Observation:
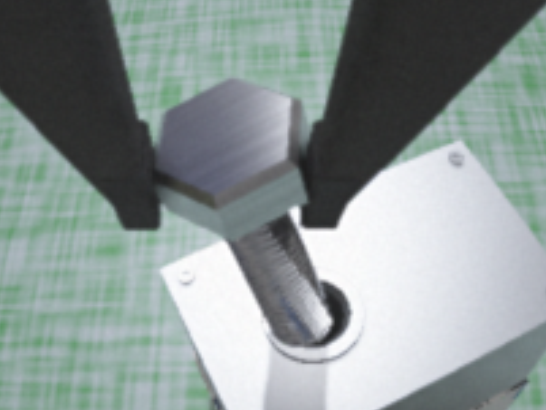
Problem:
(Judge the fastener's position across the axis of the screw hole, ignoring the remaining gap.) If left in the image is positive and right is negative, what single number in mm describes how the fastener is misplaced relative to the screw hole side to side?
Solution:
+3.5 mm

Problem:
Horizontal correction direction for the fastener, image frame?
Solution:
right

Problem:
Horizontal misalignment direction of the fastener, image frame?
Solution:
left

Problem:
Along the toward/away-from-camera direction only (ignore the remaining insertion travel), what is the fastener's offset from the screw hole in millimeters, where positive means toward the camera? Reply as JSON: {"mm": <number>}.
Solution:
{"mm": 2.7}

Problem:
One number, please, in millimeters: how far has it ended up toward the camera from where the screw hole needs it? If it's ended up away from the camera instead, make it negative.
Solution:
+2.7 mm

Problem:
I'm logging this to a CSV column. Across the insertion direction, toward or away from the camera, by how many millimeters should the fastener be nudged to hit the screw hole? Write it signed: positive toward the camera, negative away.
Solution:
-2.7

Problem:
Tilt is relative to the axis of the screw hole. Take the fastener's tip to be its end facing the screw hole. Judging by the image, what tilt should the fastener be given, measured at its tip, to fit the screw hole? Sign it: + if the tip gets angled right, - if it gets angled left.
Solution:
-8°

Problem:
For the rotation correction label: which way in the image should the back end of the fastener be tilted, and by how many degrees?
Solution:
Right, 8°
